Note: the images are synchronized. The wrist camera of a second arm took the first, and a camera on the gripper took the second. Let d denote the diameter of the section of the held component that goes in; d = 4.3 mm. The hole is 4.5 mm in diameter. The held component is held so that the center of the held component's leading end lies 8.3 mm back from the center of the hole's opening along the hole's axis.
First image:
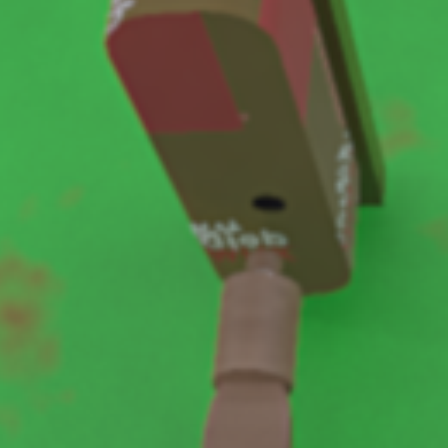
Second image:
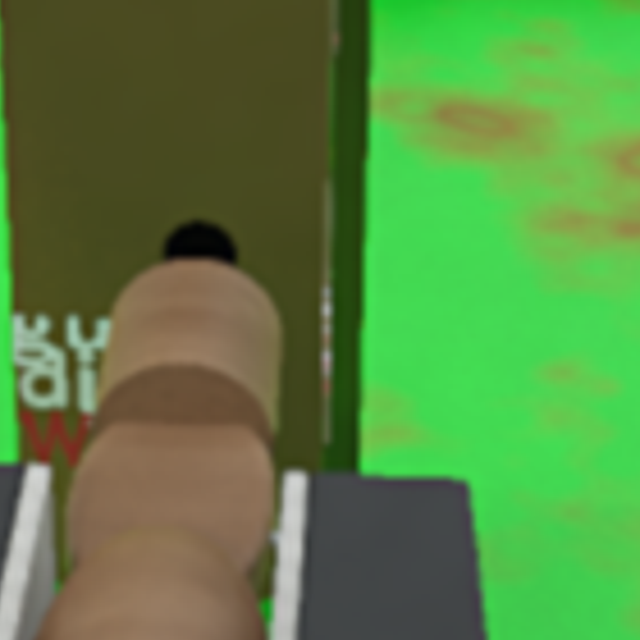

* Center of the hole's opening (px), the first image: (268, 203)
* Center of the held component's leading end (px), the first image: (265, 258)
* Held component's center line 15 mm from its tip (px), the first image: (254, 369)
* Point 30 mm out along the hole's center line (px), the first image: (247, 428)
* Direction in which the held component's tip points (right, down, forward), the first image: [0.01, -0.90, 0.43]
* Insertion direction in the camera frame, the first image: [0.02, -0.92, 0.38]
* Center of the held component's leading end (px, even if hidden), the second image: (200, 301)
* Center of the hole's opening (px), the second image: (200, 253)
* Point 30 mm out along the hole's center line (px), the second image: (161, 522)
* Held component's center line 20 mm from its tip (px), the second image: (178, 469)
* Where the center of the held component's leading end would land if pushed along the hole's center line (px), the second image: (209, 236)
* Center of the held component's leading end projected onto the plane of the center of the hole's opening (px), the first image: (271, 199)
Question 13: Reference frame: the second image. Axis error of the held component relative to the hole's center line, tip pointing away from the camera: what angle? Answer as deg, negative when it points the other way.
2.7
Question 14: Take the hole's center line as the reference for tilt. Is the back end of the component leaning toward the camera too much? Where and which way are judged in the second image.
Yes
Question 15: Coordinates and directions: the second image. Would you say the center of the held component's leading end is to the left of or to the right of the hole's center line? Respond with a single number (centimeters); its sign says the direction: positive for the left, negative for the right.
-0.04
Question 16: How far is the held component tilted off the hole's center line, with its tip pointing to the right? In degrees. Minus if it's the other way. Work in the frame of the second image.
-0.2
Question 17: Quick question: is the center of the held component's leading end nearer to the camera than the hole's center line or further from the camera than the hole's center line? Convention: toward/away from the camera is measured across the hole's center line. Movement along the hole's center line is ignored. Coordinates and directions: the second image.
Nearer
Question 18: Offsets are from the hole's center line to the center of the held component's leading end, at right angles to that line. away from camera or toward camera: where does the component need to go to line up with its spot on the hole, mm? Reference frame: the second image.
away from camera, 1.2 mm
